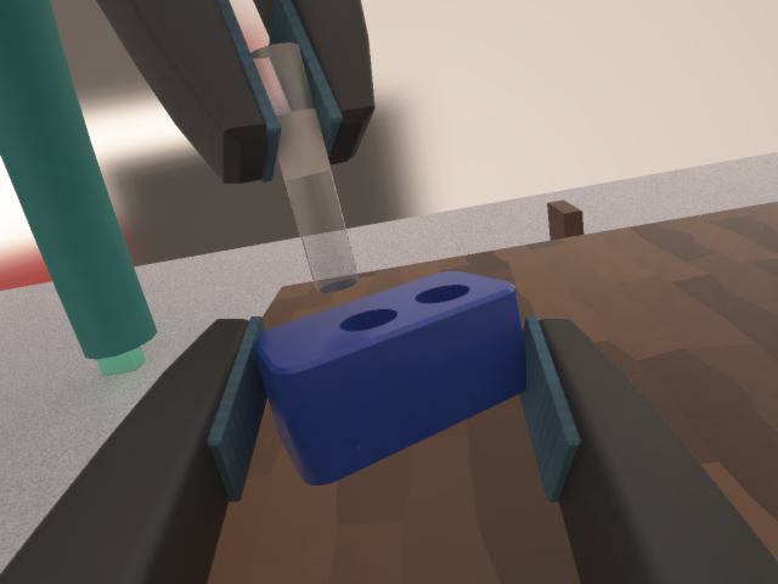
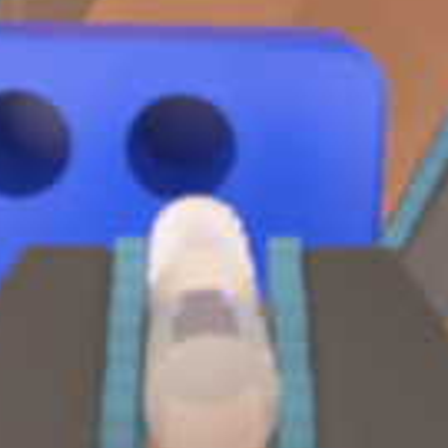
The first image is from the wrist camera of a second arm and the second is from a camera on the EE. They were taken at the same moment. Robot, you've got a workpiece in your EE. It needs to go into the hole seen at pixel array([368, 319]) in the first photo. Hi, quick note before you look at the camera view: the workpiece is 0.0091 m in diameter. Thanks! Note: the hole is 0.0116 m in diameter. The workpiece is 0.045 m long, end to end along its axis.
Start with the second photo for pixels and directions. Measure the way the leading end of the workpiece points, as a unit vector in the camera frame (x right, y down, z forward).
[0.00, -0.17, 0.99]
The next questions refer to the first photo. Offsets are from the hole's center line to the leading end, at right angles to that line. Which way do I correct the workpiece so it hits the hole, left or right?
right
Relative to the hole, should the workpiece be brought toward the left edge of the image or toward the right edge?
It should be brought toward the right edge.
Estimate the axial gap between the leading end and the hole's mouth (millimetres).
6.2
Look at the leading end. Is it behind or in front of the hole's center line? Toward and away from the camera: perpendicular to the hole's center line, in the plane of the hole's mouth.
behind
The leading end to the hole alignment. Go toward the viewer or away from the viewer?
toward
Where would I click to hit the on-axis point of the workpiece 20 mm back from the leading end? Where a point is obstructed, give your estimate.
(311, 189)
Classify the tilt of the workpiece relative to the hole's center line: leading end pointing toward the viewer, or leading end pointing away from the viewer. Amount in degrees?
0.5° away
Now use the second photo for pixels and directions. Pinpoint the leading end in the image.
(197, 239)
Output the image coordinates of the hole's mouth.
(180, 148)
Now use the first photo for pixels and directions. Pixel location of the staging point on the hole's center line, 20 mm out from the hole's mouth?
(345, 218)
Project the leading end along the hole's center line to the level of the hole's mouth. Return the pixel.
(345, 314)
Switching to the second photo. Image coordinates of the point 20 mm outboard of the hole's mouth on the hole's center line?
(176, 186)
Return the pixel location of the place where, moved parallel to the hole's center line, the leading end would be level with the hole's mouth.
(197, 225)
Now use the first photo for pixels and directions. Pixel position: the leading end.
(338, 286)
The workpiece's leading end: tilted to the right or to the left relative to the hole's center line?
right
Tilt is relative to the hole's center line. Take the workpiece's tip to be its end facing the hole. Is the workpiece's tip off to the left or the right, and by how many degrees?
The right, 1.5°
